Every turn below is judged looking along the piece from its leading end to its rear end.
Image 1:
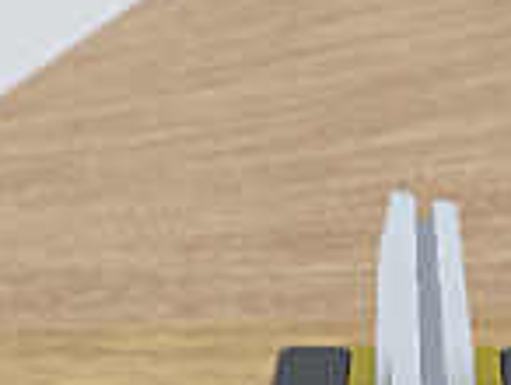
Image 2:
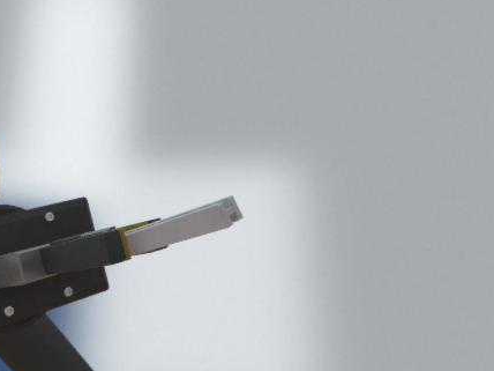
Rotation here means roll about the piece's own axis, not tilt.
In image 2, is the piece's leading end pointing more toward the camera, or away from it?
Toward

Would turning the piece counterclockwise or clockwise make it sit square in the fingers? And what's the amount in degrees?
Clockwise, 12.6°

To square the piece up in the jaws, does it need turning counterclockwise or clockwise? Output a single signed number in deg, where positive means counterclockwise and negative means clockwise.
-12.6
